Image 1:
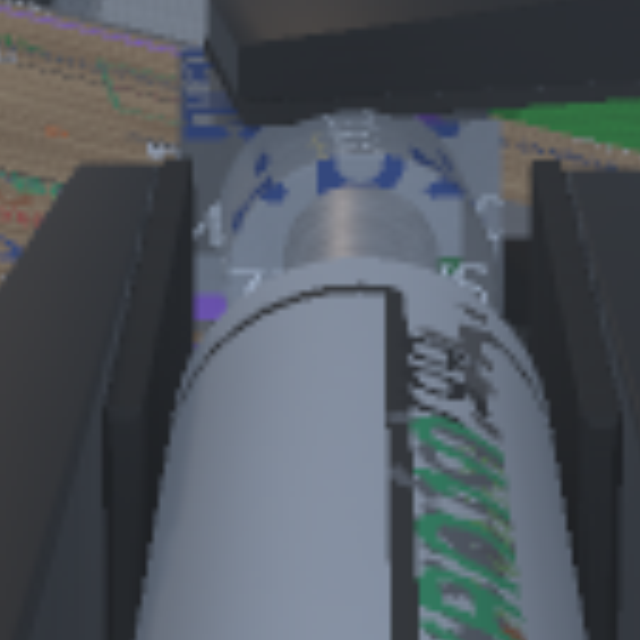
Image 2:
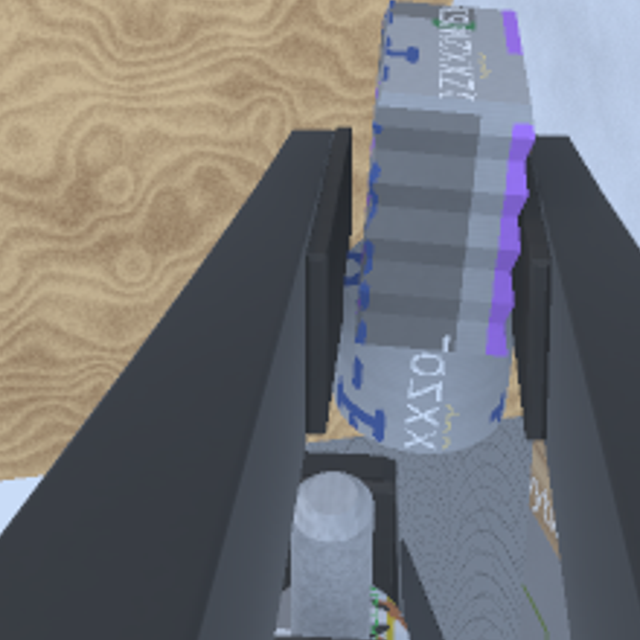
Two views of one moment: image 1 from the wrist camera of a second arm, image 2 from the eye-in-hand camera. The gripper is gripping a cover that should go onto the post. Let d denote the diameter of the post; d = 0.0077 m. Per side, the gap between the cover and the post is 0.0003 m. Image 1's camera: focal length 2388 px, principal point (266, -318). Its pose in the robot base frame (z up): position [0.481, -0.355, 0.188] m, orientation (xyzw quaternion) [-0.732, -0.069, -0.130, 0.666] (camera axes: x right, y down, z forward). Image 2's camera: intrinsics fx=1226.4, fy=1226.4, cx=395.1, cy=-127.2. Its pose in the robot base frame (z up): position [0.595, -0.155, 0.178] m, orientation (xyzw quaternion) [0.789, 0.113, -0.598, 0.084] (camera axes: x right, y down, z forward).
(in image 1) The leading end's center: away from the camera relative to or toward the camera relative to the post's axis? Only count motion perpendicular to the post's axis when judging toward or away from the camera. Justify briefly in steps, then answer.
Image 1: leading end at (362, 290), post at (361, 248)
Image 2: leading end at (418, 392), post at (332, 493)
Let g be the gap along the axis, d the offset away from image 1's camera, and s the offset to the right in image 1
s ≈ 0.1 mm
In image 1 it looks -2.3 mm out along the axis: 0.37 g - 0.93 d = -2.3
In image 2 it looks 7.9 mm out along the axis: 0.66 g - 0.06 d - 0.75 s = 7.9
Solving: g = 12.8 mm, d = 7.6 mm
Final answer: Away
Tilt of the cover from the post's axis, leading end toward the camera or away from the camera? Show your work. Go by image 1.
Leading end at (362, 290)
30 mm back along its center line: (320, 134)
If it were straight, that would be at (362, 111)
The difference has a component of 22.0 px away from the camera
At about 14.26 px/mm, that's 22.0 / 14.26 = 1.5 mm
Its tail end leans asin(1.5 / 30) = 3° that way, so its leading end points toward the camera
Final answer: Toward
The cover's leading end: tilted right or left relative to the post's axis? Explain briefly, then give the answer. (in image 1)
Leading end at (362, 290)
30 mm back along its center line: (320, 134)
If it were straight, that would be at (362, 111)
The difference has a component of 42.3 px left
At about 14.72 px/mm, that's 42.3 / 14.72 = 2.9 mm
Its tail end leans asin(2.9 / 30) = 6° that way, so its leading end points right
Final answer: Right
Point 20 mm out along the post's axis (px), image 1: (361, 114)
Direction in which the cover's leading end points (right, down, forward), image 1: [0.06, 0.10, -0.99]
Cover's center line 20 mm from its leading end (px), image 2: (439, 191)
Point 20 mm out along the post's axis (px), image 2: (333, 321)
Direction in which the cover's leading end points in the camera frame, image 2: [-0.08, 0.96, 0.28]
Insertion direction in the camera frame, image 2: [-0.03, 0.93, 0.37]
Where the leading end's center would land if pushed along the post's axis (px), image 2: (414, 498)
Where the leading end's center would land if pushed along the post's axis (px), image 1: (362, 392)
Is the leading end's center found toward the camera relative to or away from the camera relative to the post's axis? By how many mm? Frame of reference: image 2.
0.3 mm toward
